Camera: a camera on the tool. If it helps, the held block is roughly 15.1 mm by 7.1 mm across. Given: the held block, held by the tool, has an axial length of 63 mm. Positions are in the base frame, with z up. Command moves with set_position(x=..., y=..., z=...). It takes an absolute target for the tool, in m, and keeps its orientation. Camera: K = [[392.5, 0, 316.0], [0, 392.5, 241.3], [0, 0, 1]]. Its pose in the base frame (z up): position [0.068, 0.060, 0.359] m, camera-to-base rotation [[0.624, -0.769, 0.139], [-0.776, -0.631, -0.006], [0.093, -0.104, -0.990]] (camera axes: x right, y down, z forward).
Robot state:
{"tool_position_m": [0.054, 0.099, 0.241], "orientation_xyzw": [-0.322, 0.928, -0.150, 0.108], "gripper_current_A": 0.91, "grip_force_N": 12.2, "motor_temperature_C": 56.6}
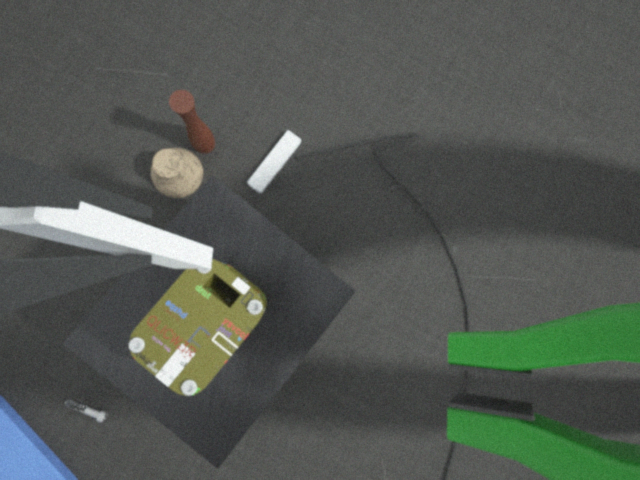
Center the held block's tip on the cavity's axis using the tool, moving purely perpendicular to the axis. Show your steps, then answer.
Now at [0.054, 0.099, 0.241]
Move by [-0.007, -0.011, 0.000]
x: 0.054 - 0.007 = 0.047
y: 0.099 - 0.011 = 0.088
z: 0.241 + 0.000 = 0.241
Final answer: set_position(x=0.047, y=0.088, z=0.241)
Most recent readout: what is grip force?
12.2 N
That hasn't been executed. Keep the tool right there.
set_position(x=0.054, y=0.099, z=0.241)
